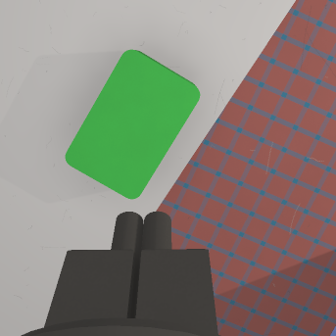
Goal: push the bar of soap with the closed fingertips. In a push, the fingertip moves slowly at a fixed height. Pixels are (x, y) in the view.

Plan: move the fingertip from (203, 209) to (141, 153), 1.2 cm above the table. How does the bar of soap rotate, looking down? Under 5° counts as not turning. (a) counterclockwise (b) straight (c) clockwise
c
